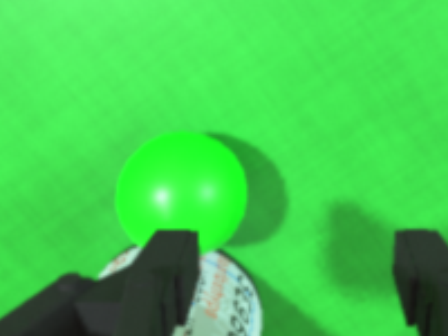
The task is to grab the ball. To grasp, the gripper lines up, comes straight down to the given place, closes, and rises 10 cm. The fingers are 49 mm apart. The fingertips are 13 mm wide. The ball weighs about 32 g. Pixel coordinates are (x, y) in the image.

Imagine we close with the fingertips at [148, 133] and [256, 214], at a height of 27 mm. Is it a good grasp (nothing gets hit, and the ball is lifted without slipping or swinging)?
Yes
